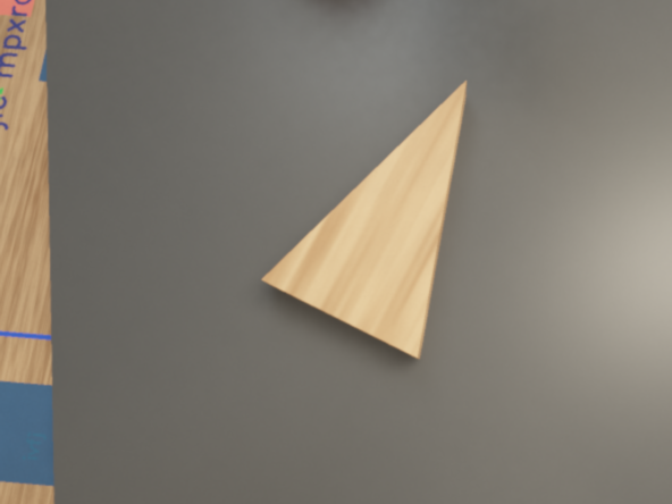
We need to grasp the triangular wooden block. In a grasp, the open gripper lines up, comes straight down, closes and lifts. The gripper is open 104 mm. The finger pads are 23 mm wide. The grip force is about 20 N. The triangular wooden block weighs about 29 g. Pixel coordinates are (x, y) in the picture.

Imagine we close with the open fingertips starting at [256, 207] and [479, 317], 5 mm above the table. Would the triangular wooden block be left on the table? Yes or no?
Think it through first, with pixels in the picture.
Way in: clear.
The fingers overlap it by 7 mm from their tips.
Width at the pads: 59 mm
Once gripped, the pads press on it about 15° from head-on.
Weight: about 29 g
Center of mass: [385, 239], 12 mm horizontally from the middle of where it's gripped
The pads can hold that.
Answer: No
